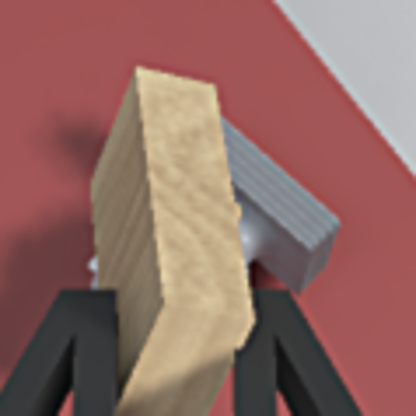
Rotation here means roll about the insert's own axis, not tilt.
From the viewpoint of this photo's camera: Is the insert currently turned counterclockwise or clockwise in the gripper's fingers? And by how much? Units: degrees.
19.0 degrees clockwise

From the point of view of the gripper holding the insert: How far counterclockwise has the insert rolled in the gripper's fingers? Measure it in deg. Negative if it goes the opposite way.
-19.0
